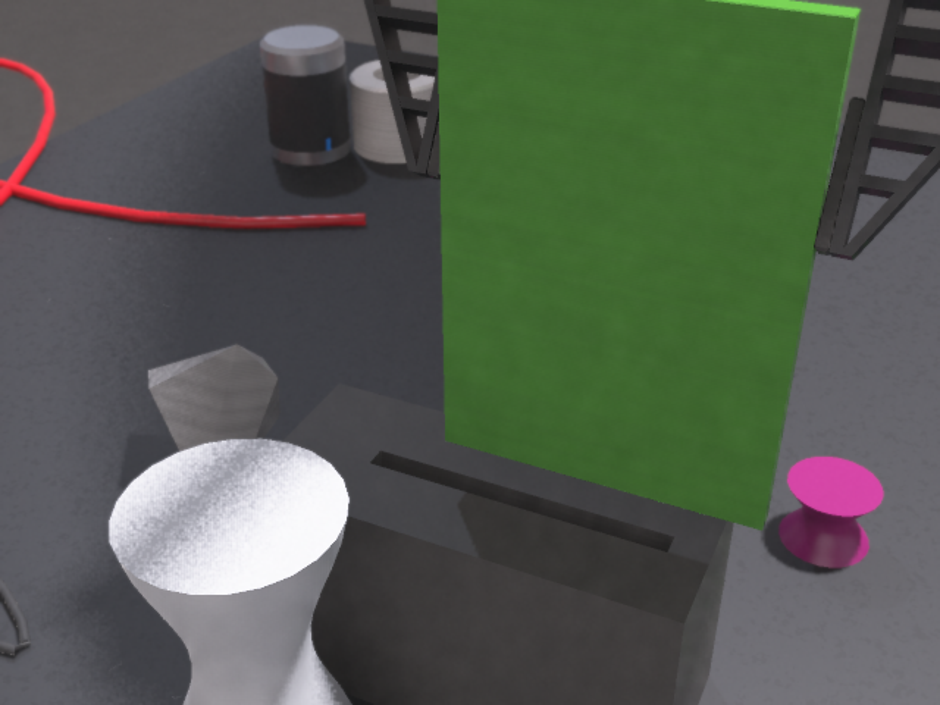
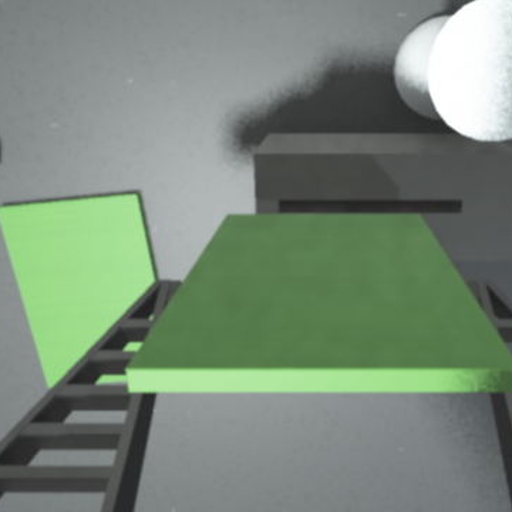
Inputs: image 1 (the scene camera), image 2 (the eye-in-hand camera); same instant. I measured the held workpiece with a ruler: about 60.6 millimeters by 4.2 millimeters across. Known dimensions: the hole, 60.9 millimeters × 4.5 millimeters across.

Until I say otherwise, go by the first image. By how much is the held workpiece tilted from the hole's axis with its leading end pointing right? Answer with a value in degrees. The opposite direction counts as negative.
0

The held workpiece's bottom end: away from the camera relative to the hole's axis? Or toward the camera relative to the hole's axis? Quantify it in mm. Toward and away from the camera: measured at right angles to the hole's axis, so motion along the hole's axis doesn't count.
toward, 3.1 mm

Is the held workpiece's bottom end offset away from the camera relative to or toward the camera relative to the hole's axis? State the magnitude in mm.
toward, 3.1 mm
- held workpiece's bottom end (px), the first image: (599, 477)
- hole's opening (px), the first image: (515, 498)
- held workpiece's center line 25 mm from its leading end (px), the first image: (608, 363)
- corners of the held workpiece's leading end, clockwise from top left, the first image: (454, 429), (767, 516), (762, 531), (445, 441)
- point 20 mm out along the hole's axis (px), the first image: (517, 413)
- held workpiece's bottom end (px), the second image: (323, 220)
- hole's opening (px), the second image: (370, 206)
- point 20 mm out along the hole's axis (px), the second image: (375, 223)
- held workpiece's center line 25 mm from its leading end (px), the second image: (323, 246)
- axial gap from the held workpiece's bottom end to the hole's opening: 8.8 mm
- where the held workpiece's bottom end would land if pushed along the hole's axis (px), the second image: (323, 212)
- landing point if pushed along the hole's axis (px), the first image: (596, 514)
